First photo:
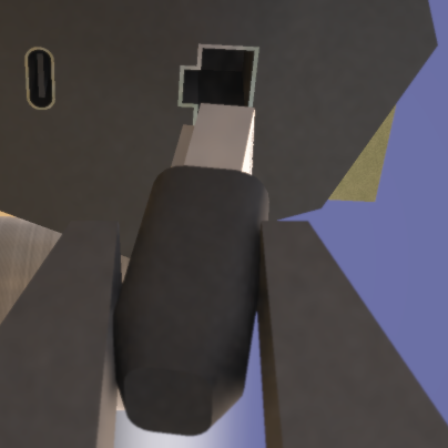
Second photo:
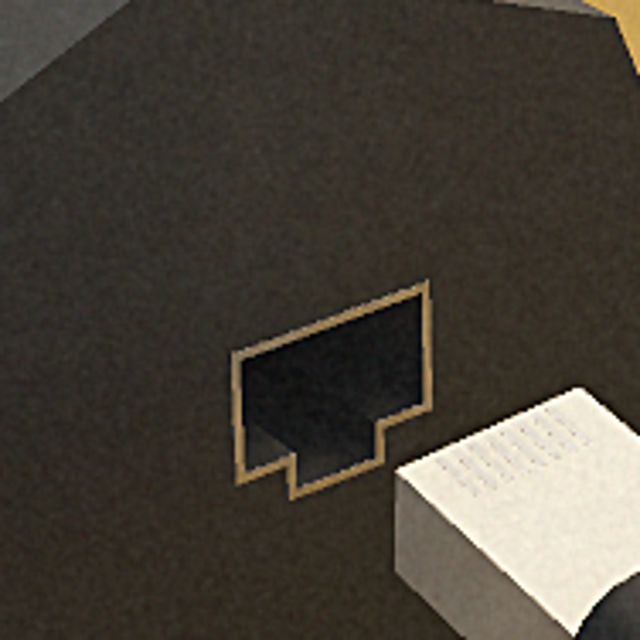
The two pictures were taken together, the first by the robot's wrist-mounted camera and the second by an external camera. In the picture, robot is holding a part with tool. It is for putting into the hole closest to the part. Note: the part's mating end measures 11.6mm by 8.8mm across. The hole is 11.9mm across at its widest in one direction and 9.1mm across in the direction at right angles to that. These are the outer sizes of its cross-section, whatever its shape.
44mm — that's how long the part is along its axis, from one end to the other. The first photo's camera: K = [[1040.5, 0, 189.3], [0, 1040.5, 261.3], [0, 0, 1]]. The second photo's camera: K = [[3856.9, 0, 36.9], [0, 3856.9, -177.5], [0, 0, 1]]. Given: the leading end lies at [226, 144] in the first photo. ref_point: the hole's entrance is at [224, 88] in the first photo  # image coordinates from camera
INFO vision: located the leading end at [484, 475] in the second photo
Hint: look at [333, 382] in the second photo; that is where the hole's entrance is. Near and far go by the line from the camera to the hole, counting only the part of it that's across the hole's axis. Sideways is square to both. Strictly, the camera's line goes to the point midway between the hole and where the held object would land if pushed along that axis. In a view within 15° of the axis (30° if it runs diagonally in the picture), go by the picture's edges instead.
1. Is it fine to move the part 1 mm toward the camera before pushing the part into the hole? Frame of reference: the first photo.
No. Swing the part's rear end 9° right, pivoting on its leading end. Twist it 3° clockwise, as seen from its rear end. Then make that move, and guide it straight in.
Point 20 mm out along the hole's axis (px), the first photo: [229, 175]
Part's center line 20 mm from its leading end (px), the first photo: [204, 242]
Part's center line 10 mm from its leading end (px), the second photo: [608, 588]
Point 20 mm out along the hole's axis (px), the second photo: [569, 547]
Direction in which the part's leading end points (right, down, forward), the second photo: [-0.52, -0.43, 0.74]
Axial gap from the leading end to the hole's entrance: 12 mm
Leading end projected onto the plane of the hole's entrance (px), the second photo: [344, 378]
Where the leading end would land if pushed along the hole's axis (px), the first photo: [224, 93]
